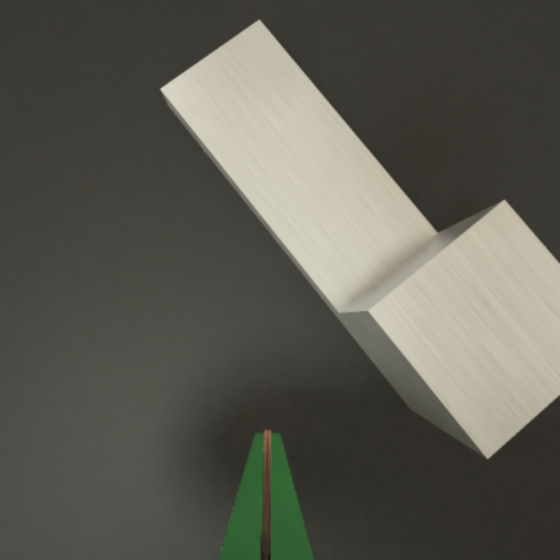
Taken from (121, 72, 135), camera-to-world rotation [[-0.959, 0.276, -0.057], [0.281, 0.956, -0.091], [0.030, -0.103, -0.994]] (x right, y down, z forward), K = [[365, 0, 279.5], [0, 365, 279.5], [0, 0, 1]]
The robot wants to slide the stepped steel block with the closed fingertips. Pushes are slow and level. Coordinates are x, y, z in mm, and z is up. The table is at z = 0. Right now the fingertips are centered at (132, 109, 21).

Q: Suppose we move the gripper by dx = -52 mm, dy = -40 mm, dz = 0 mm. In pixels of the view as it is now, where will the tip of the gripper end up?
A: (390, 272)

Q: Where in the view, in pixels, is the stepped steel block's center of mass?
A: (392, 264)

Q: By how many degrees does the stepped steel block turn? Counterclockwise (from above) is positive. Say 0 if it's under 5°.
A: 0

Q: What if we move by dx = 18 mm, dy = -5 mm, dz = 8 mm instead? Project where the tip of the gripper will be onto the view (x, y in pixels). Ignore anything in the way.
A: (199, 458)

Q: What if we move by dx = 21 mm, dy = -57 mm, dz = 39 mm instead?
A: (89, 265)

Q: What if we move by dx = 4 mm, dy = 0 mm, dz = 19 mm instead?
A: (251, 479)

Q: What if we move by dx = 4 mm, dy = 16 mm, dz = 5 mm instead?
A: (268, 516)

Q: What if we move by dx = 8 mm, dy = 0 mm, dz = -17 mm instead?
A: (245, 436)

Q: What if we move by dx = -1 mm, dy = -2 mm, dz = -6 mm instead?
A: (267, 432)

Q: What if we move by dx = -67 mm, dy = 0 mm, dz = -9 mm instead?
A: (461, 376)
